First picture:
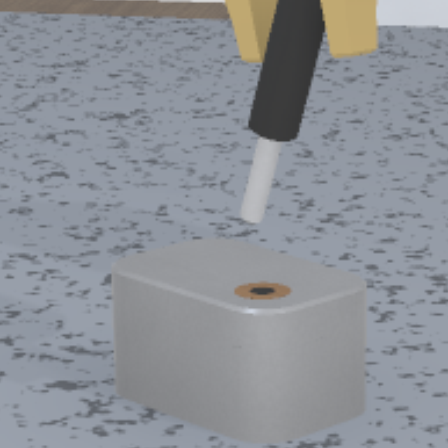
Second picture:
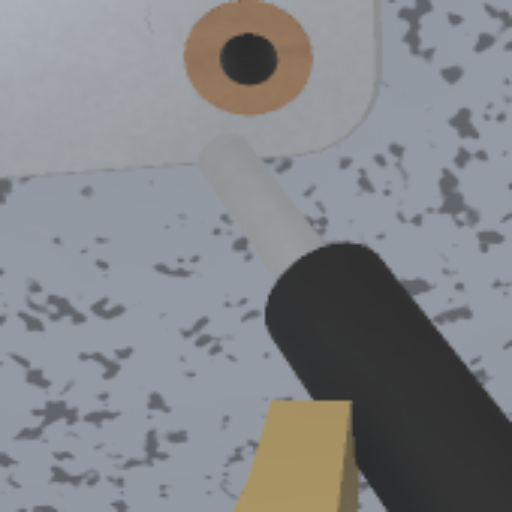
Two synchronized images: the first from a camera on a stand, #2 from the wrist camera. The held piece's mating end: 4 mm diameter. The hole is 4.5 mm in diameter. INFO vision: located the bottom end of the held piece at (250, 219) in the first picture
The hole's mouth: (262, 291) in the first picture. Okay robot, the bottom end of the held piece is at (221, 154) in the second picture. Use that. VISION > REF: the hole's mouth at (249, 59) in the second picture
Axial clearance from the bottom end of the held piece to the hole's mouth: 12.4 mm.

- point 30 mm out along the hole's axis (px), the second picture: (279, 310)

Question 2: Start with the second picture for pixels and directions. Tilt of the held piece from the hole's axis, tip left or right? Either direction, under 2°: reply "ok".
left

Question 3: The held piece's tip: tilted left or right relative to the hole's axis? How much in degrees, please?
left, 19°
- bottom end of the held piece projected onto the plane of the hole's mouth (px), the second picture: (213, 62)
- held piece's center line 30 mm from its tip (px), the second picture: (415, 419)
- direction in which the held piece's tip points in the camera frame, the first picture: [-0.29, 0.83, 0.49]
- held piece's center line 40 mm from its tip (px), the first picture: (302, 12)
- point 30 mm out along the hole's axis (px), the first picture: (260, 122)
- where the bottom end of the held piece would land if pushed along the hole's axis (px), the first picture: (251, 287)

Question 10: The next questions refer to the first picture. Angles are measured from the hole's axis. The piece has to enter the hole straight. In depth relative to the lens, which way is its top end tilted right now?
Toward the lens

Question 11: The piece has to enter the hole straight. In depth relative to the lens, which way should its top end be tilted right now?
Away from the lens

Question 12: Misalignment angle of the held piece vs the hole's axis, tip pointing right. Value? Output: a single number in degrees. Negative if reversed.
-13

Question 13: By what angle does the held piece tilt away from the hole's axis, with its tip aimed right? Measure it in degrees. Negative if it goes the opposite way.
-13
